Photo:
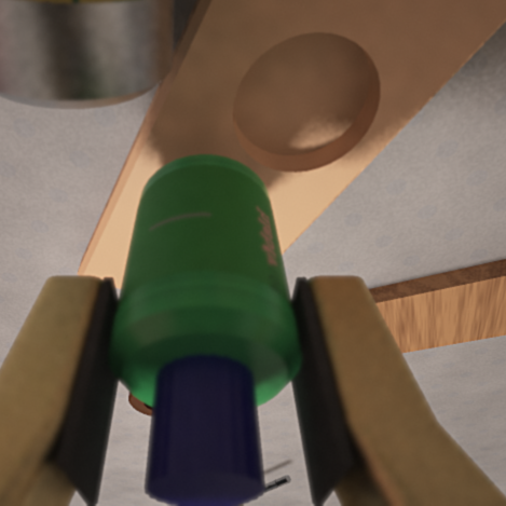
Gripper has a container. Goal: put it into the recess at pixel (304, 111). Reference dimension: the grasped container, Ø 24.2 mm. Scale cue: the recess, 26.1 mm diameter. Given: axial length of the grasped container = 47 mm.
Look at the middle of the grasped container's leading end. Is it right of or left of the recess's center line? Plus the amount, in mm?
Left, 21 mm
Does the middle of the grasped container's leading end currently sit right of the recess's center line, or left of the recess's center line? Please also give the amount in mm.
Left, 21 mm
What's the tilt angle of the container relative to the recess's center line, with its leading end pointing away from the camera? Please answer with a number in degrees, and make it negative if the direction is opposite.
1
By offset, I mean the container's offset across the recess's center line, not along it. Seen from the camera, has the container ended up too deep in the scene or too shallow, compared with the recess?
Too deep
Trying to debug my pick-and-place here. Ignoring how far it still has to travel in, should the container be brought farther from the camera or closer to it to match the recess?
Closer
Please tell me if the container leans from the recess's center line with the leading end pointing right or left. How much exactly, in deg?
Left, 1°
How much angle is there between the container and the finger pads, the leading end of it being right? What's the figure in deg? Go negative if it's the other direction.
0
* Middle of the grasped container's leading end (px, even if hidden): (204, 205)
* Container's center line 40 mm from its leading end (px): (204, 418)
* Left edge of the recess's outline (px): (233, 125)
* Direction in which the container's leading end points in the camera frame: [0.00, -0.68, 0.73]
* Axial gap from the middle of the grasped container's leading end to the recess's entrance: 10 mm
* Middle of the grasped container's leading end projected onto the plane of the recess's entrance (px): (205, 176)
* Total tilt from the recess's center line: 1°
